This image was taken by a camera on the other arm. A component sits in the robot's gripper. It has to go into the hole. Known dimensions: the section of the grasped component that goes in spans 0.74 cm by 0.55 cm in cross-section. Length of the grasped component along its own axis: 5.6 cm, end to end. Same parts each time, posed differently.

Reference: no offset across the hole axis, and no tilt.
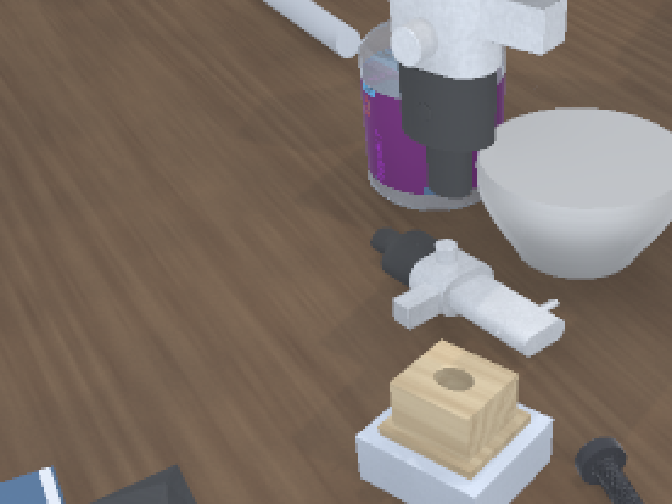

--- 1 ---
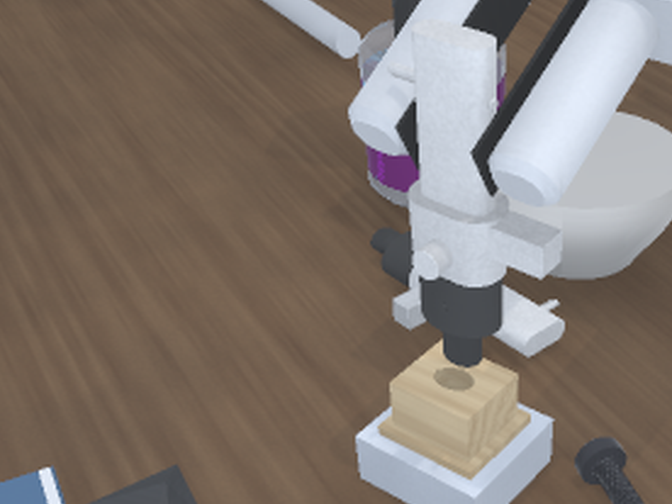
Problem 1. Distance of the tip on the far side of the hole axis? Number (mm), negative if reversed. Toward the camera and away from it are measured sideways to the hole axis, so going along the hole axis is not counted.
-1

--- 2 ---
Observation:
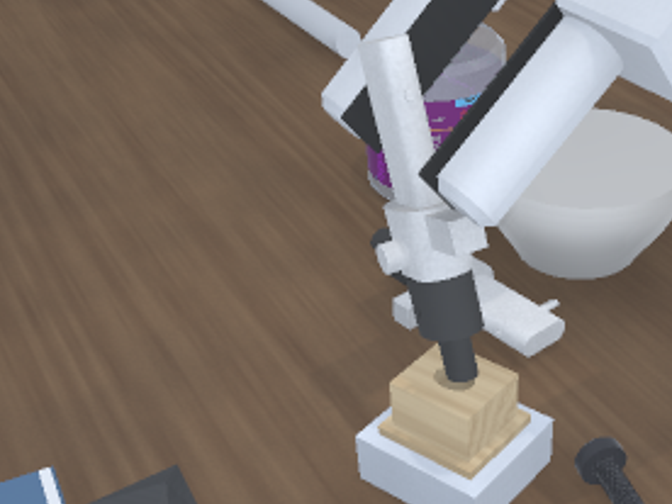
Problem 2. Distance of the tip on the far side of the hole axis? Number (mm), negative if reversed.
-1

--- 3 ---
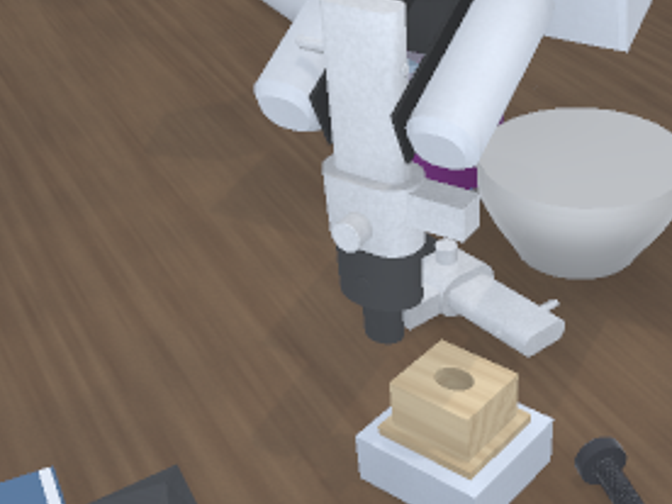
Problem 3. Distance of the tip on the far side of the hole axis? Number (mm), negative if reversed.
4

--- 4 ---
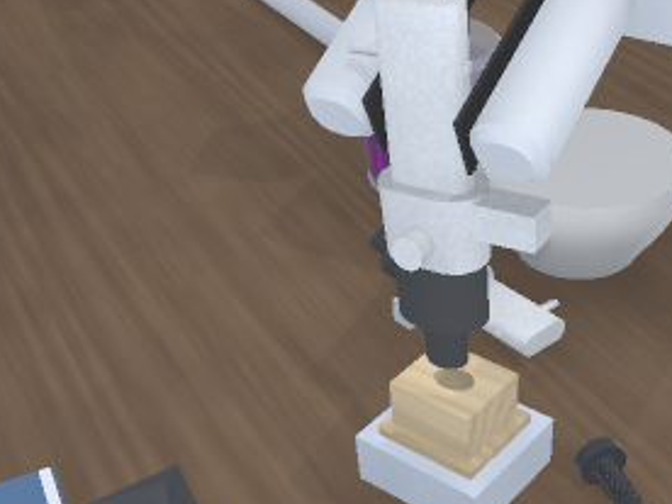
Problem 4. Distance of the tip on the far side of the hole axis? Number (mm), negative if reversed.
-10

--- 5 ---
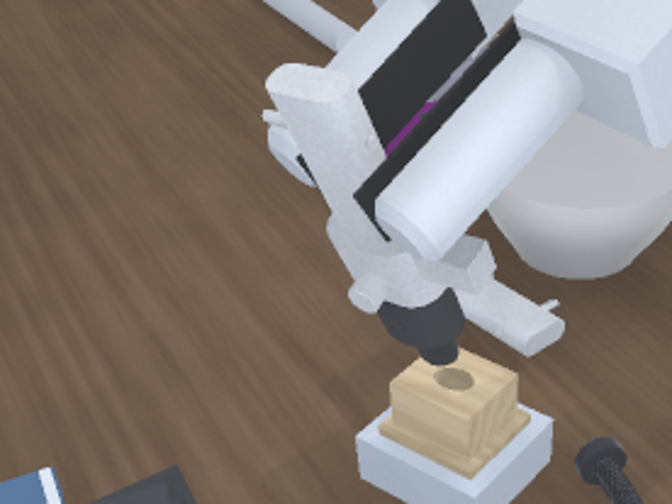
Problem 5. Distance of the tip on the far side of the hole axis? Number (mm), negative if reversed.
-4

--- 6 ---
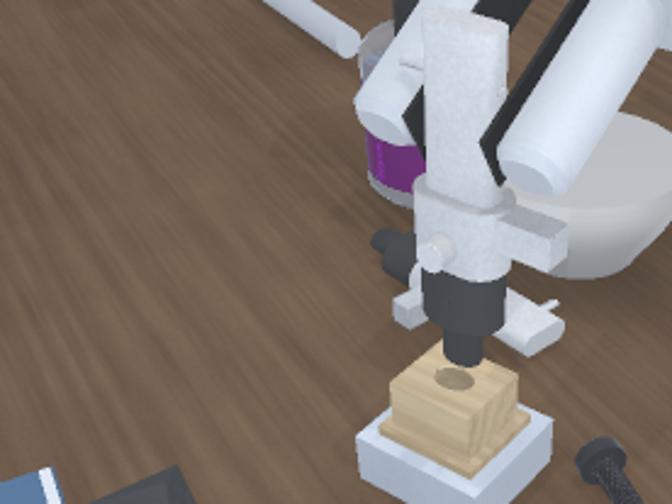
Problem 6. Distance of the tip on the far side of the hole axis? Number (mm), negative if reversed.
-3

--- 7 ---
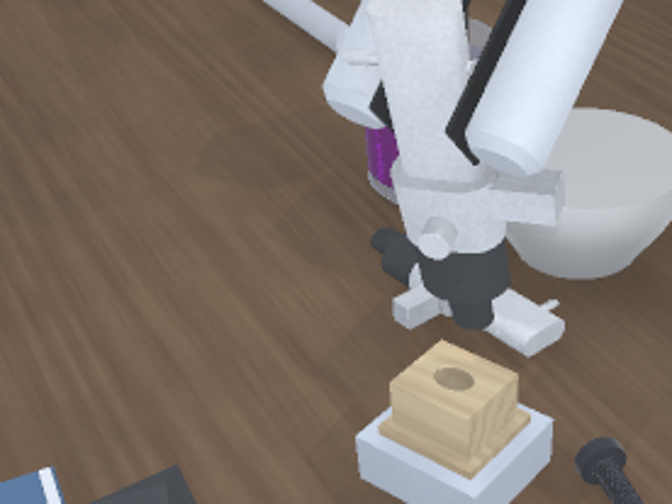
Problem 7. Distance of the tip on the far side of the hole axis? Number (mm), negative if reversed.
2
